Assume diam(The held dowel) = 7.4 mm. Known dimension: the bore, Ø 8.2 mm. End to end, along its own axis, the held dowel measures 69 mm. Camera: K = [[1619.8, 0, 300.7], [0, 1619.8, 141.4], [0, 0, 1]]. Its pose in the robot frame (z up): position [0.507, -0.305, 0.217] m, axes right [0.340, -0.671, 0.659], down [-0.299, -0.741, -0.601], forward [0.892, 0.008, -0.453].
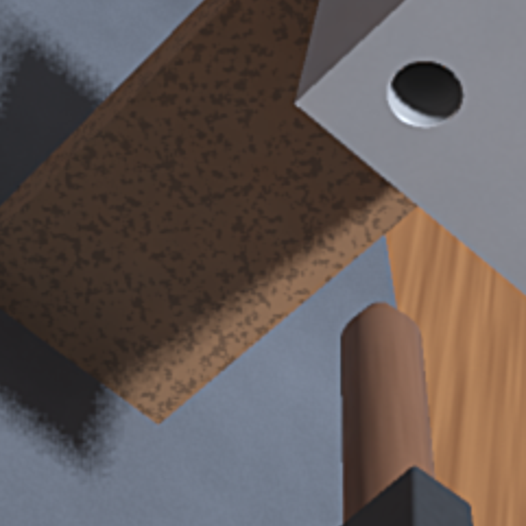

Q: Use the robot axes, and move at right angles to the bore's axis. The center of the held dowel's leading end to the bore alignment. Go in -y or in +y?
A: -y
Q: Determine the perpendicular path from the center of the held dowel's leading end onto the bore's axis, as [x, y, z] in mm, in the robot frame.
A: [0.5, -1.6, 1.2]
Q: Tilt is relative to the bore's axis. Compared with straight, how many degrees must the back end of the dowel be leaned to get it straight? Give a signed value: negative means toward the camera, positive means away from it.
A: +4°
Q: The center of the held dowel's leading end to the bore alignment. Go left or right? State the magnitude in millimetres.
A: Right, 2.1 mm
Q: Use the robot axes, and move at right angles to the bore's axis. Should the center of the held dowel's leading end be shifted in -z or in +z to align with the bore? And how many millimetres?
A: +z, 1.2 mm
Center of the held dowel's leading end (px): (379, 315)
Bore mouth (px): (425, 94)
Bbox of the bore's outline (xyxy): [389, 62, 460, 125]
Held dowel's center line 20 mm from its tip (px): (387, 451)
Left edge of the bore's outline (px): (389, 90)
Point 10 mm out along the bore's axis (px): (420, 139)
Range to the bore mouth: 18.6 cm
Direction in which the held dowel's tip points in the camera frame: [0.01, -0.46, 0.89]
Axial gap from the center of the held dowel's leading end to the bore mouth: 42.4 mm
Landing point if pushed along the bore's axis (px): (407, 91)
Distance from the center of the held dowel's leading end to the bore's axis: 2.1 mm
